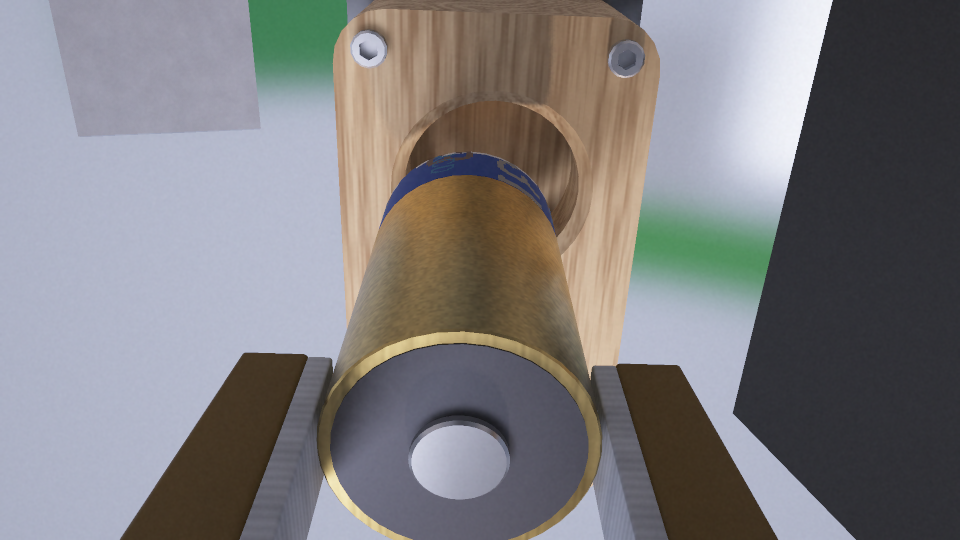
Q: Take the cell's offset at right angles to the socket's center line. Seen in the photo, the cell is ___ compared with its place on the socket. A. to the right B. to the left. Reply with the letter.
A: B
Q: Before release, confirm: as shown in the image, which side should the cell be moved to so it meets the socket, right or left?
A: Right
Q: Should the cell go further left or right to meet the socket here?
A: right
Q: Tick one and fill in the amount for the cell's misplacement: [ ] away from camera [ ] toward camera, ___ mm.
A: Away from camera, 4.0 mm
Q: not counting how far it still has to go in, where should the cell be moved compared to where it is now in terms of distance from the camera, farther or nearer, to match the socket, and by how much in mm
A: nearer, 4.0 mm
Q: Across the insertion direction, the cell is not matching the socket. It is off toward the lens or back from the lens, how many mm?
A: Back from the lens, 4.0 mm.
